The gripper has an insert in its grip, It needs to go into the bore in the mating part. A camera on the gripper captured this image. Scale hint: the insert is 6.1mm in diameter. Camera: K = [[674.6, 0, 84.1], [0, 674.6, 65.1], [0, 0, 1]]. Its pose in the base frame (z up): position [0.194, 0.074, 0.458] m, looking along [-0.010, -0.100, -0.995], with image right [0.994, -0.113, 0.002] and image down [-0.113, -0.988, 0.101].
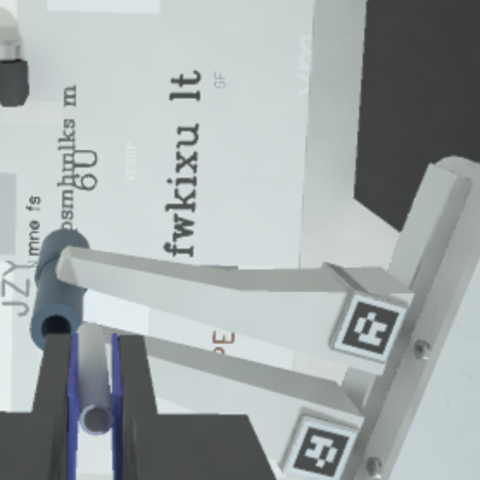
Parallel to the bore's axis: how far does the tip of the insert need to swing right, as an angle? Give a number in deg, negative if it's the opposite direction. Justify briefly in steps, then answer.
Tip at [90, 335]
30 mm back along its center line: [96, 415]
If it were straight, that would be at [88, 419]
The difference has a component of 7.3 px right
At about 5.72 px/mm, that's 7.3 / 5.72 = 1.3 mm
Its tail end leans asin(1.3 / 30) = 2° that way, so its tip points left
=> +2
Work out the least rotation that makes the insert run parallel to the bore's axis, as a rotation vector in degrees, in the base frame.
[1, -3, 0]
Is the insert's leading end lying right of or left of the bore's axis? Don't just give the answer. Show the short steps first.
Tip at [90, 335], bore at [56, 329]
Gap along the axis ≈ 8.1 mm
Pushed straight in, it lands at [90, 317]
Its miss has a component of 33.3 px right
Scale that way ≈ 4.32 px/mm
Offset = 33.3 / 4.32 = 7.7 mm
=> right
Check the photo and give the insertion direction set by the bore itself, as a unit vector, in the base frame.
[0.02, -0.01, -1.00]
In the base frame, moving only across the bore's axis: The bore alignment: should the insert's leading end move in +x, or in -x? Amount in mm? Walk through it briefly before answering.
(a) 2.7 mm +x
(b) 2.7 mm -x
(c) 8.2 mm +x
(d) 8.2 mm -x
Move right ≈ -7.7 mm, along [0.98, -0.18, 0.02]
Move away from the camera ≈ 3.4 mm, along [-0.18, -0.98, 0.01]
x: -7.7 × 0.98 + 3.4 × -0.18 = -8.2 mm
=> d
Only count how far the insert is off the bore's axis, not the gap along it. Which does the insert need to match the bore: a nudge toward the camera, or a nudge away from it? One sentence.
It needs a nudge away from the camera.
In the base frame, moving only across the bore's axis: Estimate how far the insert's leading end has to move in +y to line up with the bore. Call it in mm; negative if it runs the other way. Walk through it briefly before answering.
Move right ≈ -7.7 mm, along [0.98, -0.18, 0.02]
Move away from the camera ≈ 3.4 mm, along [-0.18, -0.98, 0.01]
y: -7.7 × -0.18 + 3.4 × -0.98 = -1.9 mm
=> -1.9
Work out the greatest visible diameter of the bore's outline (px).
31 px
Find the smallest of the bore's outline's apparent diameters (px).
29 px
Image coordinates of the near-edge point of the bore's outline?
[57, 314]
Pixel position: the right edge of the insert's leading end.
[103, 336]
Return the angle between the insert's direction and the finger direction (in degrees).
6°
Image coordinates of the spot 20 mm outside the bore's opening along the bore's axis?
[50, 377]
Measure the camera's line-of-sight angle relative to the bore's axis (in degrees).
27°
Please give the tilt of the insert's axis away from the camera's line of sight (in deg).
26°
